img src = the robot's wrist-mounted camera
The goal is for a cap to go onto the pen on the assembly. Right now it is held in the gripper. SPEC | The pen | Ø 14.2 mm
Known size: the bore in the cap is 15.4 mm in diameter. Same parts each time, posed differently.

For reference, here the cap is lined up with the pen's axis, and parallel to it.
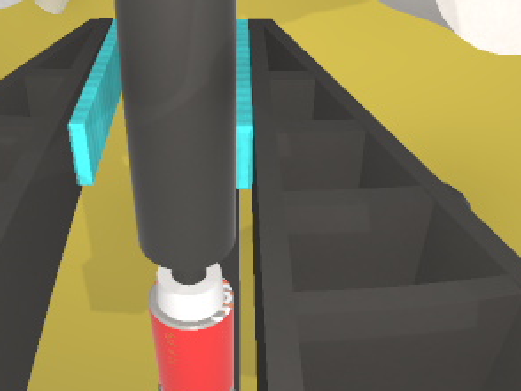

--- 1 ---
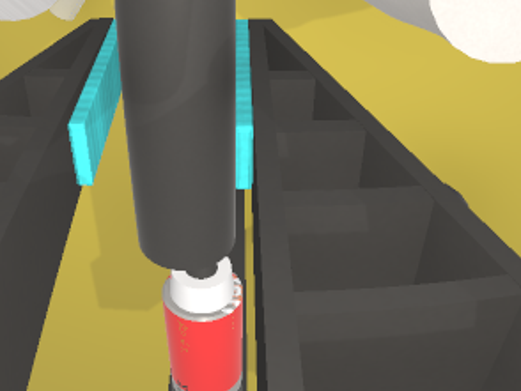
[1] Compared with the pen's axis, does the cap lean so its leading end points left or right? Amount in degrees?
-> 0.0 degrees

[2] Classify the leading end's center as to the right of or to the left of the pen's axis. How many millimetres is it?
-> 3 mm left
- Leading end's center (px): (186, 237)
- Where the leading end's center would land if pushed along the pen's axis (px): (189, 272)
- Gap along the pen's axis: 10 mm

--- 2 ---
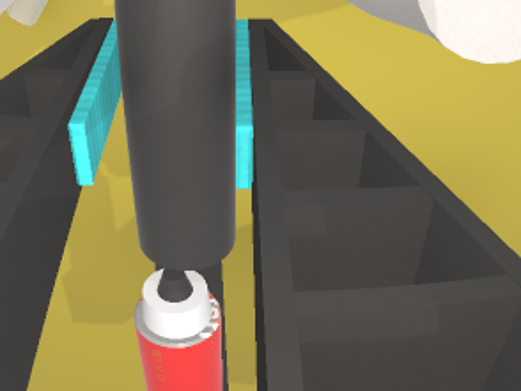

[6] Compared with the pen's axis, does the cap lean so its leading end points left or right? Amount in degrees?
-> 0.1 degrees right

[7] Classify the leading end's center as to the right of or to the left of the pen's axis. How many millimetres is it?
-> 3 mm right
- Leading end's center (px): (187, 237)
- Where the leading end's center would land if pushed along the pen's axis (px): (188, 259)
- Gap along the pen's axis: 6 mm

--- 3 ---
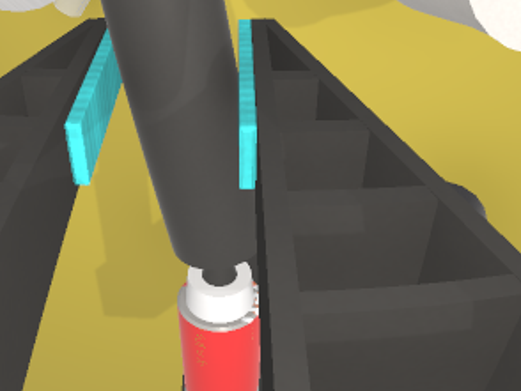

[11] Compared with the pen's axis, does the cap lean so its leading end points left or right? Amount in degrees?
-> 9.5 degrees right

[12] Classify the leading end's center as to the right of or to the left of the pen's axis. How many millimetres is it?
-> 0 mm
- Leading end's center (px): (219, 236)
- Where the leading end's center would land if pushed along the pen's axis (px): (220, 257)
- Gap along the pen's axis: 6 mm

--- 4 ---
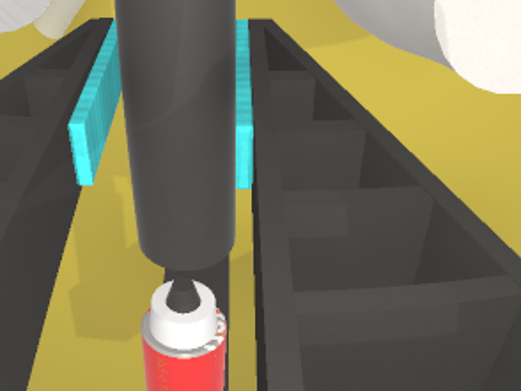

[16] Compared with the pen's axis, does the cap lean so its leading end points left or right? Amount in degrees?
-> 2.4 degrees right

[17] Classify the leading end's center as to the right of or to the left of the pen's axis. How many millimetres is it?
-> 1 mm right
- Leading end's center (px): (186, 237)
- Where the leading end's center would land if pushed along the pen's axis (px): (186, 274)
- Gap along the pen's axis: 10 mm

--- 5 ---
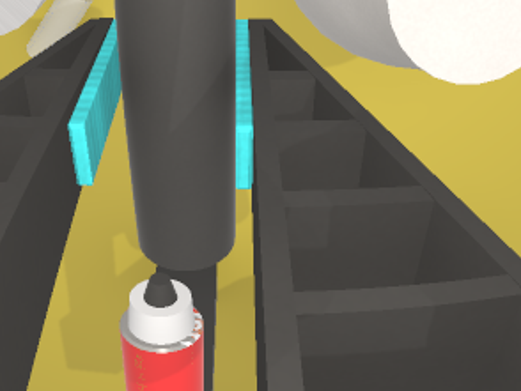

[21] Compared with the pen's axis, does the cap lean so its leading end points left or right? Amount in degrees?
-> 2.5 degrees right

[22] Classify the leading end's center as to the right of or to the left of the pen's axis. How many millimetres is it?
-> 5 mm right
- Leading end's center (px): (186, 237)
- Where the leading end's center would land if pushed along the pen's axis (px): (187, 284)
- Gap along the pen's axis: 12 mm

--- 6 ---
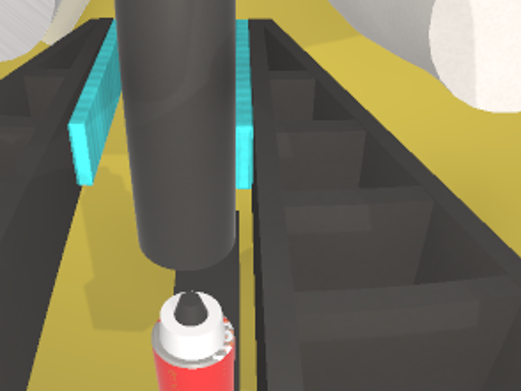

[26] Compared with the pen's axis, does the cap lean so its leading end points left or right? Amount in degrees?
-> 0.0 degrees

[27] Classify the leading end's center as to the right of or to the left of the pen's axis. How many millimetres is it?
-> 0 mm
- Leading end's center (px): (186, 237)
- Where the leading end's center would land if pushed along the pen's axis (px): (190, 288)
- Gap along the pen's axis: 15 mm
